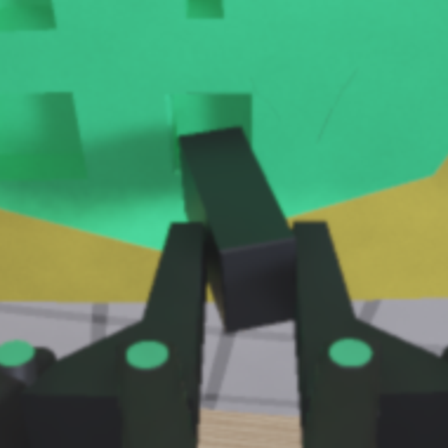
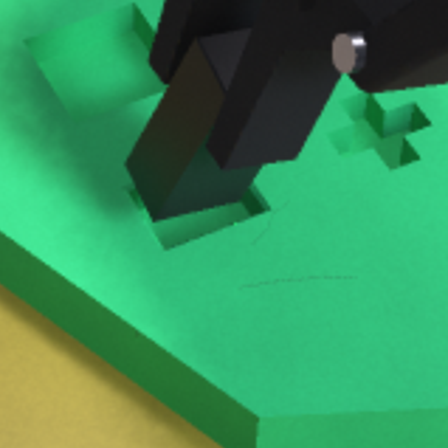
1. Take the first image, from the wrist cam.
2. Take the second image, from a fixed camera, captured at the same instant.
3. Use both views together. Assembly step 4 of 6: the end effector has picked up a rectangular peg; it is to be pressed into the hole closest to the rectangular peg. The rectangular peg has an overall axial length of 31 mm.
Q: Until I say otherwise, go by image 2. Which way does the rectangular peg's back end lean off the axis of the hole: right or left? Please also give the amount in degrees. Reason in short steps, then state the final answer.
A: Tip at (181, 184)
10 mm back along its center line: (204, 146)
If it were straight, that would be at (182, 138)
The difference has a component of 21.9 px right
At about 7.1 px/mm, that's 21.9 / 7.1 = 3.1 mm
Its back end leans asin(3.1 / 10) = 18° that way, so its tip points left
Final answer: 18 degrees right
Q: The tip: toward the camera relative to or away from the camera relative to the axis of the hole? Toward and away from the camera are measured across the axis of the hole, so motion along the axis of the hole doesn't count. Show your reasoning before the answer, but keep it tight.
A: Image 2: tip at (181, 184), hole at (196, 198)
Image 1: tip at (211, 168), hole at (210, 135)
Let g be the gap along the axis, d the offset away from image 2's camera, and s the offset to the right in image 2
s ≈ -2.3 mm
In image 2 it looks 2.0 mm out along the axis: 0.64 g + 0.77 d + 0.01 s = 2.0
In image 1 it looks 5.3 mm out along the axis: 0.68 g - 0.31 d - 0.66 s = 5.3
Solving: g = 4.9 mm, d = -1.4 mm
Final answer: Toward
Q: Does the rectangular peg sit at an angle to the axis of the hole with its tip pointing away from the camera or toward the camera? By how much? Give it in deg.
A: 6 degrees away
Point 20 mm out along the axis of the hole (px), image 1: (207, 228)
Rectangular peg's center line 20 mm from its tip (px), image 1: (240, 240)
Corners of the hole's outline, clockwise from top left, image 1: (169, 97), (247, 96), (248, 171), (176, 172)
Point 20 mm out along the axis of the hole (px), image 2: (200, 106)
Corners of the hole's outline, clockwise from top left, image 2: (127, 188), (227, 151), (265, 208), (164, 246)
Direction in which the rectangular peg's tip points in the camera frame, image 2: [-0.30, 0.51, 0.81]
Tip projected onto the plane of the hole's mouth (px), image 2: (180, 205)
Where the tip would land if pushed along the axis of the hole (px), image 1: (212, 147)
